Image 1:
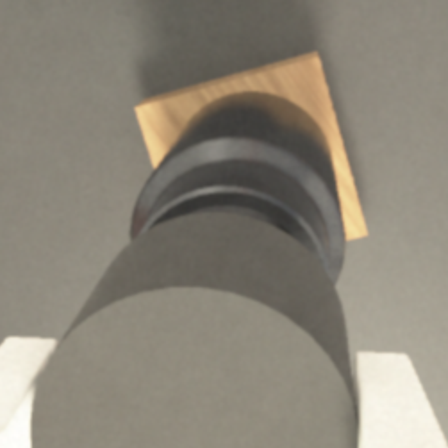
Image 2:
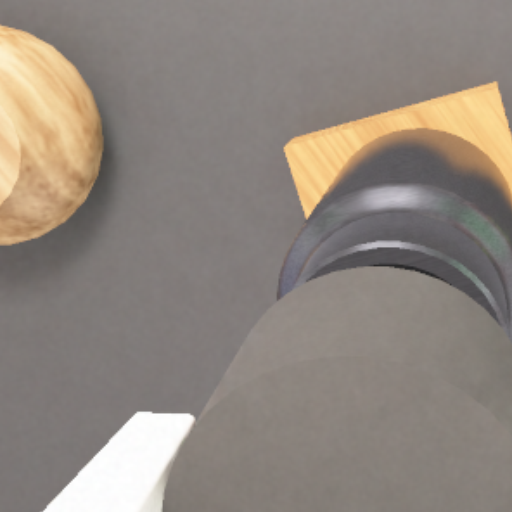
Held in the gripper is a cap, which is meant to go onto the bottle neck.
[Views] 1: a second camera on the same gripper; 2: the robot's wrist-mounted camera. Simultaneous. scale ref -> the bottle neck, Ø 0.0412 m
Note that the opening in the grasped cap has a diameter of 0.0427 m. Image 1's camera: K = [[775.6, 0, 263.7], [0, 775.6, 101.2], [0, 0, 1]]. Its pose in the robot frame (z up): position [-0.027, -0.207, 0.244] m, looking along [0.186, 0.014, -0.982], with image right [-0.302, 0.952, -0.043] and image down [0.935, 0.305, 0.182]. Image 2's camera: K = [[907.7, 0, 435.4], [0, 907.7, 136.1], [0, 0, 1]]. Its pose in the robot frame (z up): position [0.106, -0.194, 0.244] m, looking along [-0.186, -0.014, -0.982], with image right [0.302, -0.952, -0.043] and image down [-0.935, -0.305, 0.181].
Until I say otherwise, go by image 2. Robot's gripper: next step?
It's lined up and straight, so slide it straight on.
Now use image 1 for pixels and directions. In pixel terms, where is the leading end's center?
(217, 335)
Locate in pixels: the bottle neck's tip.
(227, 286)
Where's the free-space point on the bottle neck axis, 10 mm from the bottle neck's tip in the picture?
(222, 308)
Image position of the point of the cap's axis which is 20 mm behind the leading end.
(203, 397)
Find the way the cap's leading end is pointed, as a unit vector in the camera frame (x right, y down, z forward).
[0.05, -0.18, 0.98]
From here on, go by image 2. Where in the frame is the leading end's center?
(379, 409)
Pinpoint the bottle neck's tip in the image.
(391, 357)
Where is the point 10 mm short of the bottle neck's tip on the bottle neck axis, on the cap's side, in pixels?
(385, 384)
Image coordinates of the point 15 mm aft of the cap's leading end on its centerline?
(368, 463)
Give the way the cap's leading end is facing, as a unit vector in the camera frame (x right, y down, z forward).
[0.04, -0.19, 0.98]
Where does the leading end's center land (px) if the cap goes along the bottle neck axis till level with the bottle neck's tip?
(391, 355)
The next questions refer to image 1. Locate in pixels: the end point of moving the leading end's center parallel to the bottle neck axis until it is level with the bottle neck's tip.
(227, 288)
